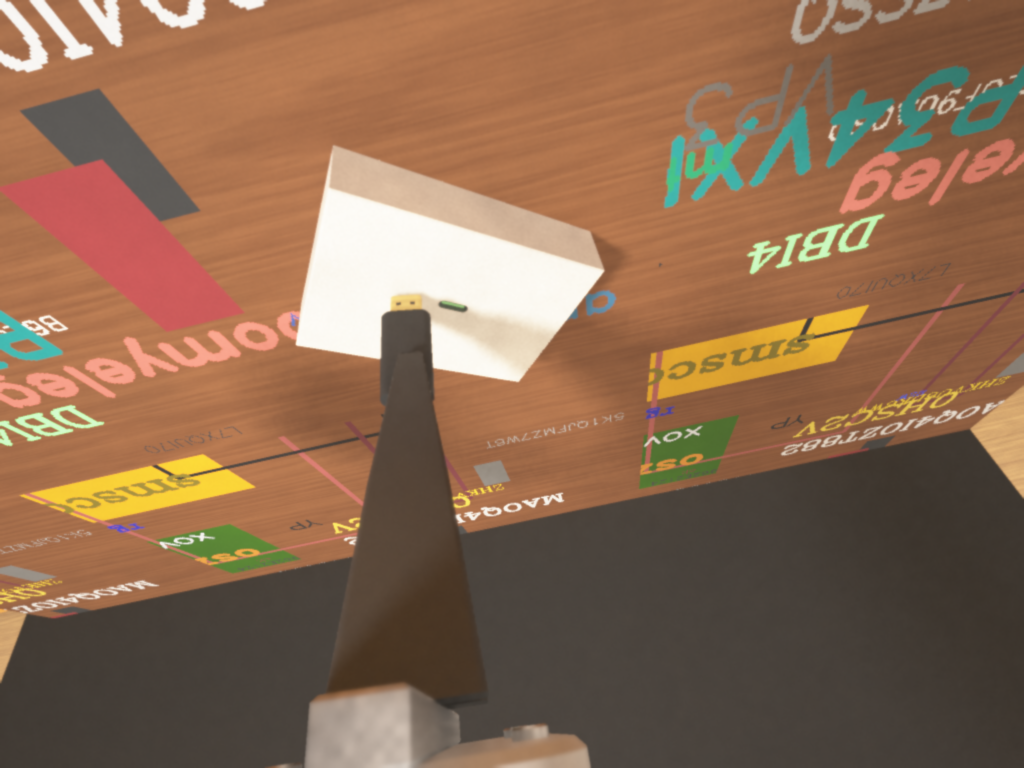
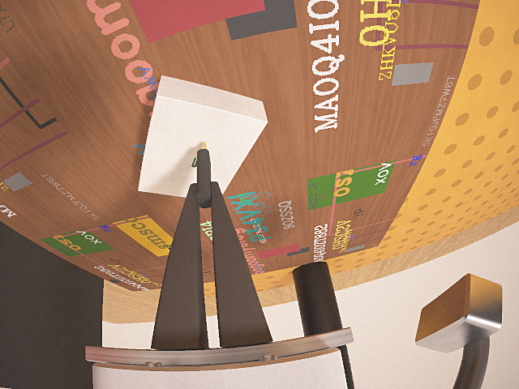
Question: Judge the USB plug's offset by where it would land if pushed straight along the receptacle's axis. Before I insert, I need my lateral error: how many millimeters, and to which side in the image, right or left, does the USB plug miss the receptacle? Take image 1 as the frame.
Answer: 13 mm, left
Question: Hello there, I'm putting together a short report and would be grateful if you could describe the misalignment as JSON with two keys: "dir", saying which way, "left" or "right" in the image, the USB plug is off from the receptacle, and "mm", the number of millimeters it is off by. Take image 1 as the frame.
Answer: {"dir": "left", "mm": 13}
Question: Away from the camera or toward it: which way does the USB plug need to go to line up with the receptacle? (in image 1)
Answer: away
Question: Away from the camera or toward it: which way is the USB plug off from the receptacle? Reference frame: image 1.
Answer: toward
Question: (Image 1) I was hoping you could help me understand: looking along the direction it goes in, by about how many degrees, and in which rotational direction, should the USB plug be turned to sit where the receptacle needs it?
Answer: 23° clockwise
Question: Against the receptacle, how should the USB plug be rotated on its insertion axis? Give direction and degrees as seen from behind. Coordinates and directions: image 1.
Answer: Clockwise 23°
